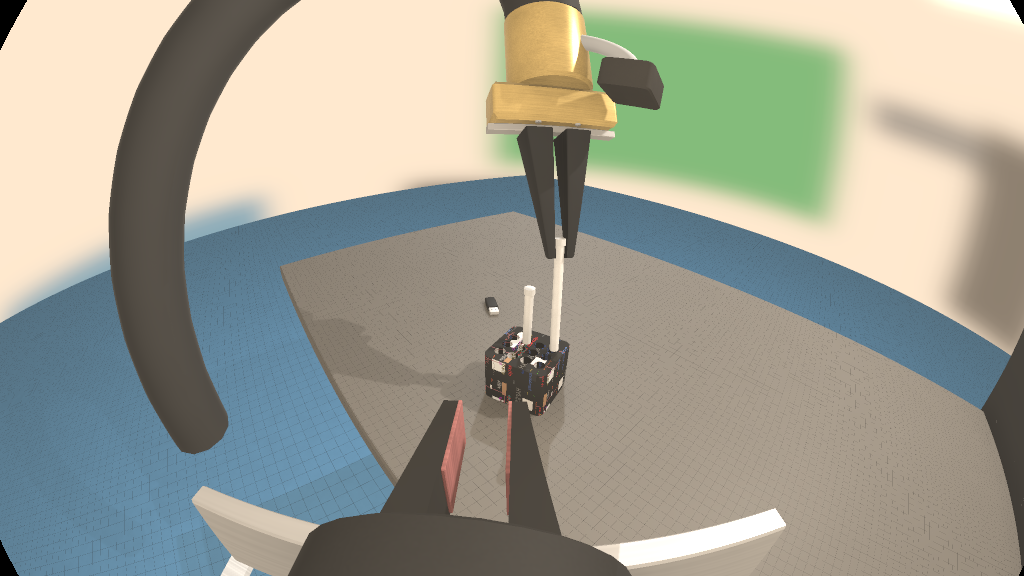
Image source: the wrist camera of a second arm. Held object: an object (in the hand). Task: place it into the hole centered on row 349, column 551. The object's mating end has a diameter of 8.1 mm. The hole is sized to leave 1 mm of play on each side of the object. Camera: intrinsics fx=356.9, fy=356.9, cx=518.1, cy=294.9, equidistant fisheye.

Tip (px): (553, 349)
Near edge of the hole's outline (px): (551, 353)
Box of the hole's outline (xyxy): [546, 346, 557, 353]
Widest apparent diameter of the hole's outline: 11 px
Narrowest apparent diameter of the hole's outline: 6 px
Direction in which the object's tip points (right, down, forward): [-0.02, 0.94, 0.33]
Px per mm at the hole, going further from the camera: 0.6
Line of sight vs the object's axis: 62°
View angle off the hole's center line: 55°
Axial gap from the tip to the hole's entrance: 3.6 mm
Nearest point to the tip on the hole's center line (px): (552, 346)
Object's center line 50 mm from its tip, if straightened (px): (559, 301)
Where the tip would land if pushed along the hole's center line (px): (553, 353)
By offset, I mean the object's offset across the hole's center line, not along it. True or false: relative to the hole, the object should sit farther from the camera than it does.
True
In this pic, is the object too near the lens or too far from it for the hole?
Too near
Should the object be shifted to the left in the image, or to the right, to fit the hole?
It should be shifted to the left.
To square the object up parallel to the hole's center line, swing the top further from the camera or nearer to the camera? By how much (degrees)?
Nearer, 7°
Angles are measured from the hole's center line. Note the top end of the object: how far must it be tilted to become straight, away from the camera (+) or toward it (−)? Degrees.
-7°
